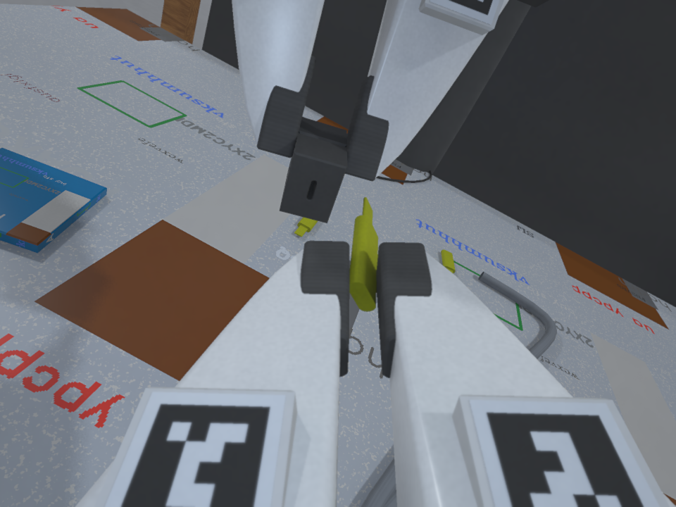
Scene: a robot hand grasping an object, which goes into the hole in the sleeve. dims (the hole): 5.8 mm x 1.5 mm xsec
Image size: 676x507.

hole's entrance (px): (311, 190)
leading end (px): (368, 204)
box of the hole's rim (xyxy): [306, 180, 316, 200]
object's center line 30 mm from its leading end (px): (362, 292)
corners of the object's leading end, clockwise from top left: (363, 197), (366, 196), (373, 211), (370, 212)
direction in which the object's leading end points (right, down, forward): [0.09, -0.68, 0.73]
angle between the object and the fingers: 5 deg
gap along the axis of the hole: 2.1 mm
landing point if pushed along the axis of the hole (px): (368, 200)
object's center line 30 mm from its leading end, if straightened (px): (375, 288)

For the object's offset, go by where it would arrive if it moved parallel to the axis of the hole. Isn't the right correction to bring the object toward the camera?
Yes

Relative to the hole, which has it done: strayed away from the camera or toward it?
away

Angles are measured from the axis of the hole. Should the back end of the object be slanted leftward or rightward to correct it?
It should be slanted rightward.

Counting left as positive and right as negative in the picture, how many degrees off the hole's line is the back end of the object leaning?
5°

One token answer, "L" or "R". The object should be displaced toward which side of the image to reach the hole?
L

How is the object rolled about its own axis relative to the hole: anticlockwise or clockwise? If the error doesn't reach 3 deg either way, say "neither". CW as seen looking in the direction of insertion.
anticlockwise

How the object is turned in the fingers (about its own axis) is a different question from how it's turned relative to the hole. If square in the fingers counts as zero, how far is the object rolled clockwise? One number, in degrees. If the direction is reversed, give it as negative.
-24

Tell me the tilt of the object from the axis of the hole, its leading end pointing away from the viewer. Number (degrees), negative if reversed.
-3

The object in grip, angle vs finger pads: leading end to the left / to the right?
right

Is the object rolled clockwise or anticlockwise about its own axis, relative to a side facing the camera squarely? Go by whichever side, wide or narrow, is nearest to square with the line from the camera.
anticlockwise
